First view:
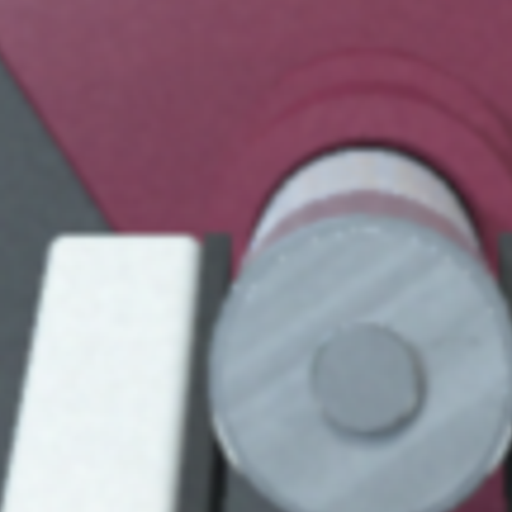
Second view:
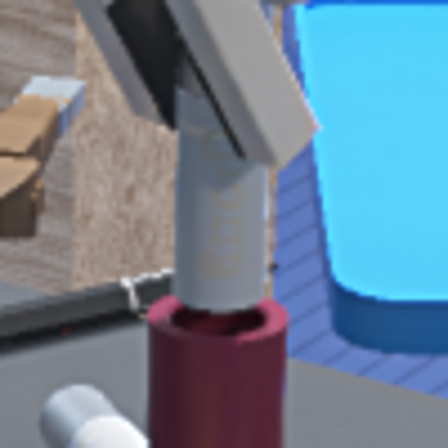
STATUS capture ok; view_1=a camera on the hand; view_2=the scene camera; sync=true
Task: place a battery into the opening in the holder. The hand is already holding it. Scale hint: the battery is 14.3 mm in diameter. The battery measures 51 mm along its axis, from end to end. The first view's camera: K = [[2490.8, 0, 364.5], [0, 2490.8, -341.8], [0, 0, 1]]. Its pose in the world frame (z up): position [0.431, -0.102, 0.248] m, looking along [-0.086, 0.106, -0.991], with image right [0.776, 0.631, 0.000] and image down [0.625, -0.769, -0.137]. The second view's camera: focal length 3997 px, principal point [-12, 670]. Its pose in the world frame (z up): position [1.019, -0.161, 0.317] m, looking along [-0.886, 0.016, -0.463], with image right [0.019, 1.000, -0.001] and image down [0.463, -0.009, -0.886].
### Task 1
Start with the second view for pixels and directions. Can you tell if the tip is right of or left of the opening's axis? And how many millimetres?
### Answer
0.0 mm
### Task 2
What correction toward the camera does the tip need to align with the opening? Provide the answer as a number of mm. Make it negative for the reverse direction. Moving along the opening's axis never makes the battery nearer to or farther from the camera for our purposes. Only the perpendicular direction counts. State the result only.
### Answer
0.4
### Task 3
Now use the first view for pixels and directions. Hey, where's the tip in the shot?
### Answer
[365, 262]
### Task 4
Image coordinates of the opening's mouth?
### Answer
[369, 261]
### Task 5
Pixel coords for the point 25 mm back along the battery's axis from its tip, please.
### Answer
[365, 308]
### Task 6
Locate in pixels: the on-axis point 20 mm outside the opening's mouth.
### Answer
[370, 297]
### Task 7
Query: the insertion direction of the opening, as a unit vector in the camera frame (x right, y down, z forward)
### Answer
[0.00, 0.14, 0.99]
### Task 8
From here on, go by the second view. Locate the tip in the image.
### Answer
[218, 295]
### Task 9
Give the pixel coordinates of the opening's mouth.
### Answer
[218, 315]
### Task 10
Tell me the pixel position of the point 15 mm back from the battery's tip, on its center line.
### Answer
[221, 204]
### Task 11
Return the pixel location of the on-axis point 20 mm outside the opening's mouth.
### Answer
[221, 194]
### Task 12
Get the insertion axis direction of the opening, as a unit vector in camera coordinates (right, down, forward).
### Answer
[0.00, 0.89, 0.46]
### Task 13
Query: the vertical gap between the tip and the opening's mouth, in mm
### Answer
3.2 mm
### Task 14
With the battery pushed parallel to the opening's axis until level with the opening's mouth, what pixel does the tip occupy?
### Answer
[218, 314]
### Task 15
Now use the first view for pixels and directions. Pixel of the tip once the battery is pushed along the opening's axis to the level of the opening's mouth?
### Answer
[365, 257]
